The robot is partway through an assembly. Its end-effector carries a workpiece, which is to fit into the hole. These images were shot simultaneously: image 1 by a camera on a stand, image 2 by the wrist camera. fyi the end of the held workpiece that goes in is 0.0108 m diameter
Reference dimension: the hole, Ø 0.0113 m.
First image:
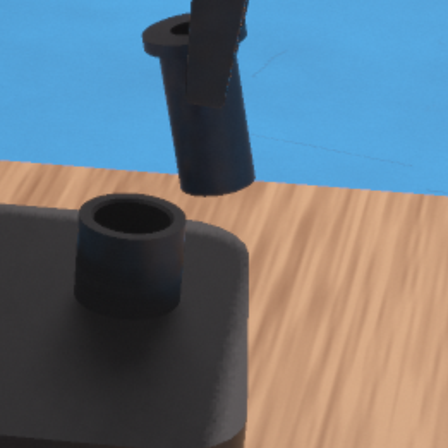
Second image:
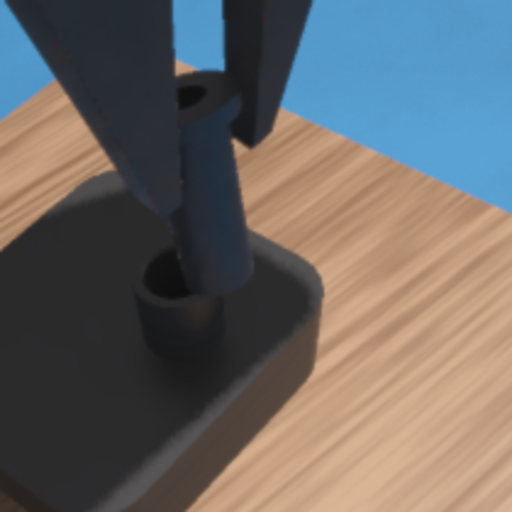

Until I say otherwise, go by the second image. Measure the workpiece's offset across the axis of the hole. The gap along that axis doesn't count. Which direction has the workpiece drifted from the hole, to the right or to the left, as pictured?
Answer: It has drifted to the right.
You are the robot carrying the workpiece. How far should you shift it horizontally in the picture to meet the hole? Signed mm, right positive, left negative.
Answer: -7.0 mm
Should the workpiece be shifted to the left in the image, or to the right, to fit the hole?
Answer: It should be shifted to the left.
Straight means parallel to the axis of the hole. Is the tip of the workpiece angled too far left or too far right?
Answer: Too far right
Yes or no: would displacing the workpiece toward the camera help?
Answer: No
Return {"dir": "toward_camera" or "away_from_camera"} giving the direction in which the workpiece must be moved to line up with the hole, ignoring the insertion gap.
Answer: {"dir": "away_from_camera"}
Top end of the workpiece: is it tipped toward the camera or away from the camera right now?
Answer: away
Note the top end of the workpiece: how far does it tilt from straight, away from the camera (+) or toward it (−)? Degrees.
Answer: 11.0°
